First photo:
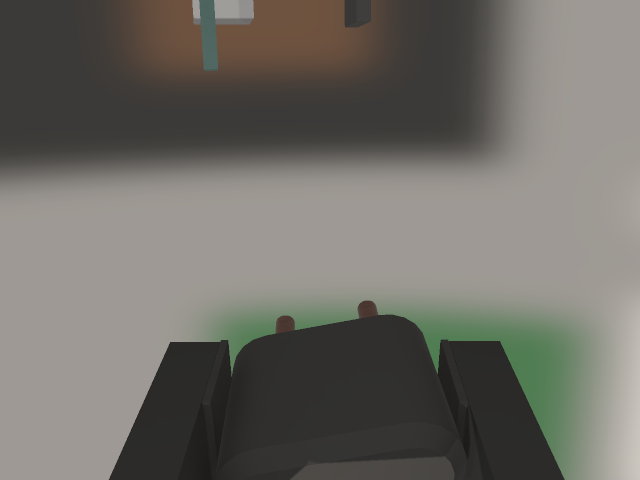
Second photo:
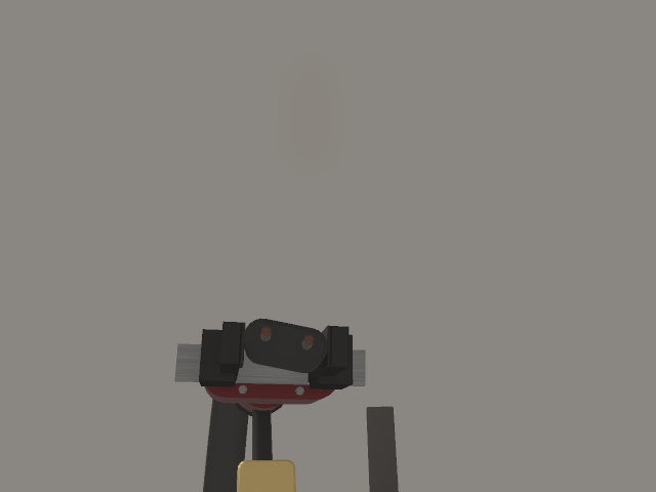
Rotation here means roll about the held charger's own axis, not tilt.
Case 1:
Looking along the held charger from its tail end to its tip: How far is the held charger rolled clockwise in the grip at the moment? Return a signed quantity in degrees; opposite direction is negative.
-10
